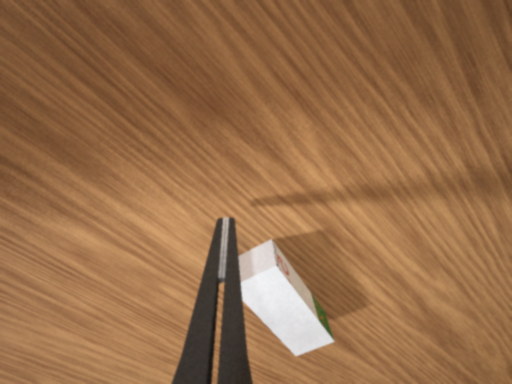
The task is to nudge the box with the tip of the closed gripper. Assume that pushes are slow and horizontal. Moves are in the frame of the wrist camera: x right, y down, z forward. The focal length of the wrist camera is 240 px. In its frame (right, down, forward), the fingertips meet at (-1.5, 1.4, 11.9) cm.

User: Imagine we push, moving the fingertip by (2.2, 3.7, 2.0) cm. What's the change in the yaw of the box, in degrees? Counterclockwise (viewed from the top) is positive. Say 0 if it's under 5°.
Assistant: 0
